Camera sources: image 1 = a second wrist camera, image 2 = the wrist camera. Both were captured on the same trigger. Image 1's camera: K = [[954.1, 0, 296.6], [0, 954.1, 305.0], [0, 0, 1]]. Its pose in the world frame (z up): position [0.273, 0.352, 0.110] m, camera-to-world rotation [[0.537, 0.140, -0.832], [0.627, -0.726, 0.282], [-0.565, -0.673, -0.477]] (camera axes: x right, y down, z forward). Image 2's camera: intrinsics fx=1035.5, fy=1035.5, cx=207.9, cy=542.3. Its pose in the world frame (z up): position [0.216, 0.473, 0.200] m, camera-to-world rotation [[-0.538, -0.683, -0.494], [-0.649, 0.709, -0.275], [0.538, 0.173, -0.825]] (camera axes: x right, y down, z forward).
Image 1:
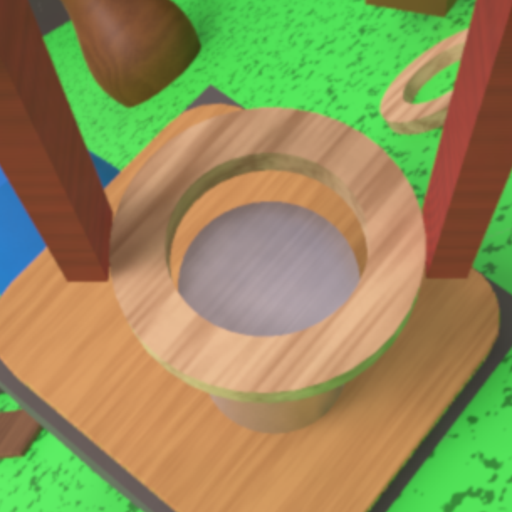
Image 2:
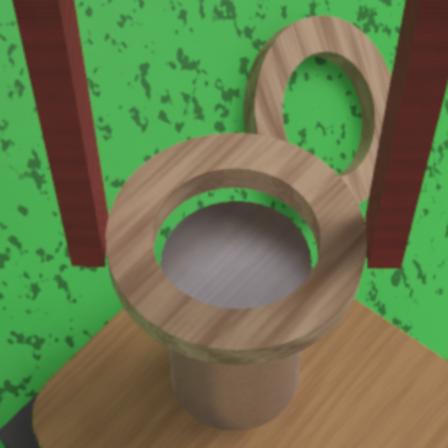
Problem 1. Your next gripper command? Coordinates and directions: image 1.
Move the held piece 2.0 mm closer to the camera. Then push it straight on.
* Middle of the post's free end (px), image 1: (268, 282)
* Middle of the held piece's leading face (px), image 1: (268, 256)
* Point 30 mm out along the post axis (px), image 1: (260, 176)
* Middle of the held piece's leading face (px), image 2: (235, 254)
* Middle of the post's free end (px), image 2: (236, 261)
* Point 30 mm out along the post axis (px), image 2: (237, 127)
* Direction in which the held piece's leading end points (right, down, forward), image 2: [-0.01, 0.36, 0.93]
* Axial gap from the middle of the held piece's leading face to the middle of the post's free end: 4.3 mm
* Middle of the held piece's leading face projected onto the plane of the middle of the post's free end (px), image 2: (235, 271)
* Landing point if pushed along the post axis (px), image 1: (269, 269)
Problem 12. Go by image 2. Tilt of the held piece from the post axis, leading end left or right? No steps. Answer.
Left
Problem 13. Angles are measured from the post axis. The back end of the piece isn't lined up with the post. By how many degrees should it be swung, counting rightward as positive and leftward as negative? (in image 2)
-1.7°
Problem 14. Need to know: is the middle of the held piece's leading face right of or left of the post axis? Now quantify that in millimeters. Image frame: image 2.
Left, 0.1 mm
